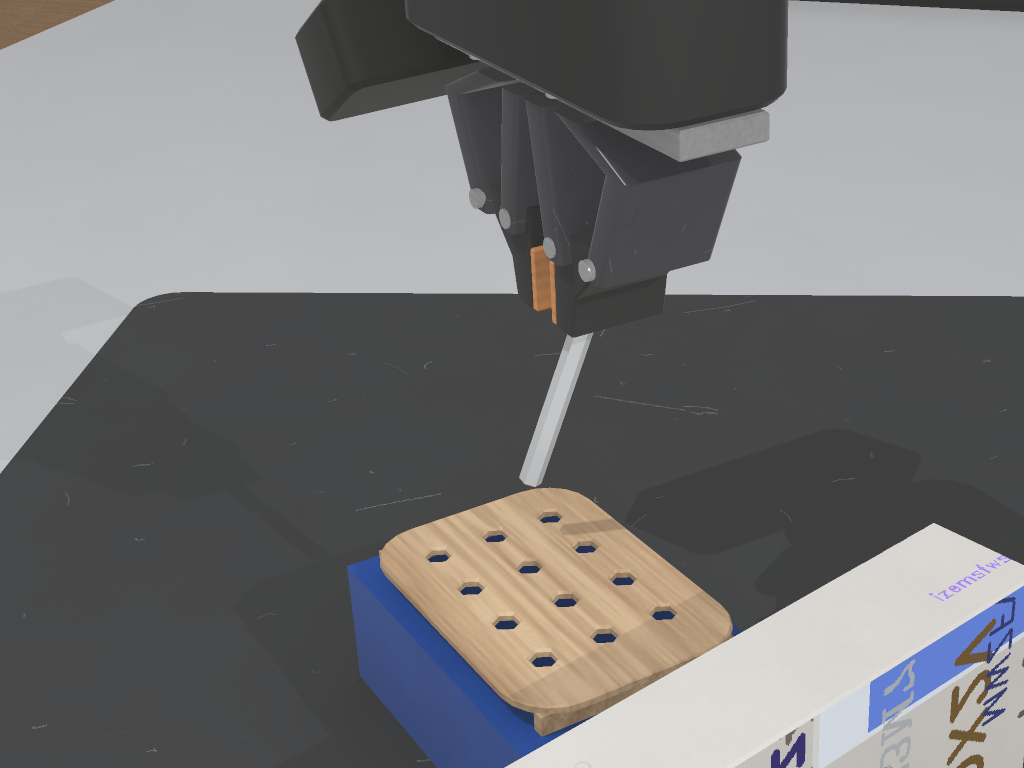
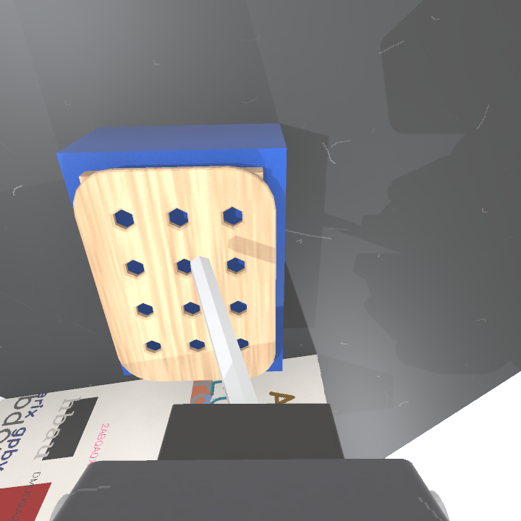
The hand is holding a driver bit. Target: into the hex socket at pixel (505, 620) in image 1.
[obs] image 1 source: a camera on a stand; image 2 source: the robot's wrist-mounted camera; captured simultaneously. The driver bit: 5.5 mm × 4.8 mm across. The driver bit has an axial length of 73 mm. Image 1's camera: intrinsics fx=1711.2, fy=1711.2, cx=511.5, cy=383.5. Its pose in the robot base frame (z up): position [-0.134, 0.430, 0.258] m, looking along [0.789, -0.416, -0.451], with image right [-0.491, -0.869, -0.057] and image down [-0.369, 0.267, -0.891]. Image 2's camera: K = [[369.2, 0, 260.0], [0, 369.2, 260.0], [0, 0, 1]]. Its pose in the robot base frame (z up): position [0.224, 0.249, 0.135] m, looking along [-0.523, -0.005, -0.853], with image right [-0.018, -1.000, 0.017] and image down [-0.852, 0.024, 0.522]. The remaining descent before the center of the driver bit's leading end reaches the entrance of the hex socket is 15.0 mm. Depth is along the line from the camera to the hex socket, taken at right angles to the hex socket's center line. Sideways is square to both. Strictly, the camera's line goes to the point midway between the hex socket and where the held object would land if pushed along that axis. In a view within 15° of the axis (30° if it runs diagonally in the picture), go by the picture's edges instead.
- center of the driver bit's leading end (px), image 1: [529, 481]
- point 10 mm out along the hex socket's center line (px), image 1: [503, 583]
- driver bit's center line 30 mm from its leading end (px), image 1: [567, 372]
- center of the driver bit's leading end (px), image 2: [199, 263]
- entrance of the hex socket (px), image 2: [144, 311]
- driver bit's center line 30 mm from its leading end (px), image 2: [229, 358]
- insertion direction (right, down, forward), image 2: [-0.02, -0.52, 0.85]
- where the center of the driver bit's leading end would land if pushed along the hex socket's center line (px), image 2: [206, 236]
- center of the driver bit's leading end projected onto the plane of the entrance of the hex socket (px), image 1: [533, 535]
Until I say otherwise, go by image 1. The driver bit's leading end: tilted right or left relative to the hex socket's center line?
left
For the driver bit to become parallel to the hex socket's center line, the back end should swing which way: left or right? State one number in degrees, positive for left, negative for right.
20
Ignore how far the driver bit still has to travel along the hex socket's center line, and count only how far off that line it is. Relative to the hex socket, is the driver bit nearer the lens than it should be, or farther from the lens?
Farther
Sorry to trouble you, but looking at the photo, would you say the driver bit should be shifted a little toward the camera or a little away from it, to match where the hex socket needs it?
toward
